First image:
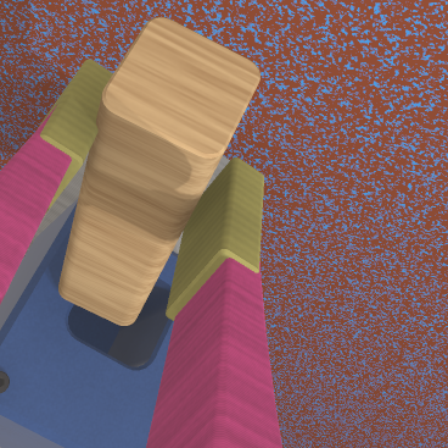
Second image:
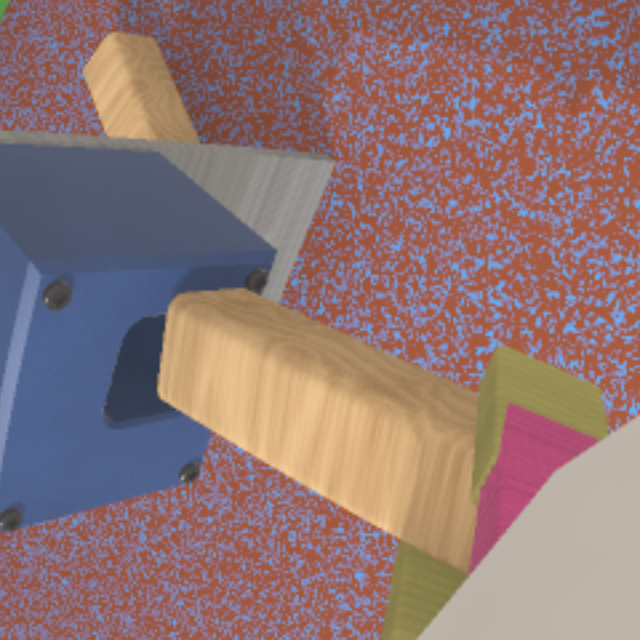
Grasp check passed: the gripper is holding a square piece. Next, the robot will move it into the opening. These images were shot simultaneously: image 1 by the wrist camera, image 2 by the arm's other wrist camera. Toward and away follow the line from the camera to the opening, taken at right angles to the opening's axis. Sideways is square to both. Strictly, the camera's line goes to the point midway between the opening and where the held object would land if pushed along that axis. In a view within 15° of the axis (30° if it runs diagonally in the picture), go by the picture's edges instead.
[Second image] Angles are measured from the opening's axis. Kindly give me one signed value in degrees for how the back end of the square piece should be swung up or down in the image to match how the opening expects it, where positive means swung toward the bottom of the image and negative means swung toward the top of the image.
+11°
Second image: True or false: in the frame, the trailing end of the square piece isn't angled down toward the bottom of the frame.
True
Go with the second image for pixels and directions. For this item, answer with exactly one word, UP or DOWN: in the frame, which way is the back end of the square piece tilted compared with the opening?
UP
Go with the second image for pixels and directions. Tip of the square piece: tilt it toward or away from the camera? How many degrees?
Toward, 9°
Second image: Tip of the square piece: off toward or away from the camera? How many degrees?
Away, 9°
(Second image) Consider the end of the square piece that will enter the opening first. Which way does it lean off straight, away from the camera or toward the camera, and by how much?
Away from the camera, 9°
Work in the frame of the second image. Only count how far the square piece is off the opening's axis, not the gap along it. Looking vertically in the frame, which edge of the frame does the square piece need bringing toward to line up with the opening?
The bottom edge
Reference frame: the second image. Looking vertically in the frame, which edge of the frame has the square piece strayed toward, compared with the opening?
The top edge
